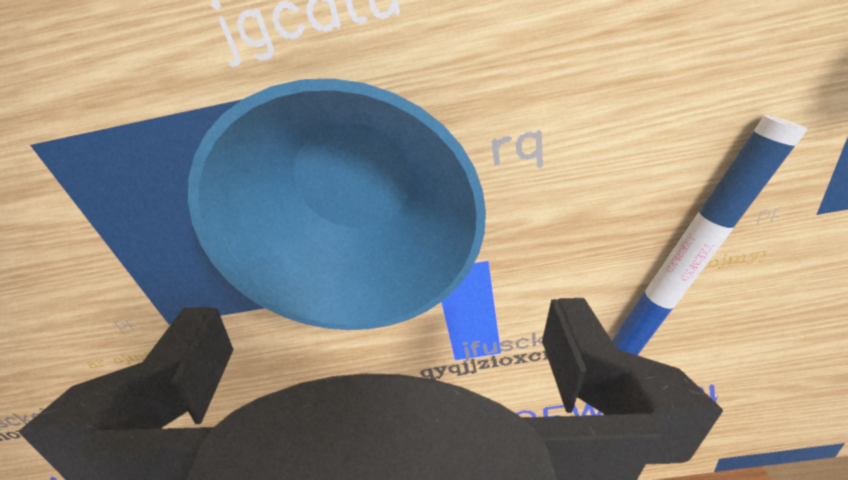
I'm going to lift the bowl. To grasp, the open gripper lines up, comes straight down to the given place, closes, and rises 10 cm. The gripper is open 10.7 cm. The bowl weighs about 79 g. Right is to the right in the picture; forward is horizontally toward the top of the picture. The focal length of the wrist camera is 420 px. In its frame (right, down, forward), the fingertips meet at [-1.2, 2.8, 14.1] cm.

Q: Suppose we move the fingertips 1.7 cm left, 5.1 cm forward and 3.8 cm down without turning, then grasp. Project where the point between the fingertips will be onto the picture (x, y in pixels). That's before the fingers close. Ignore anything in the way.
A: [333, 138]

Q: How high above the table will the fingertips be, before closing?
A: 3.7 cm

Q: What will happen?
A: It's held firmly, and lifts cleanly.

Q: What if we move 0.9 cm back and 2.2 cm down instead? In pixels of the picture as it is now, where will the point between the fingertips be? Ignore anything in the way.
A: [390, 301]
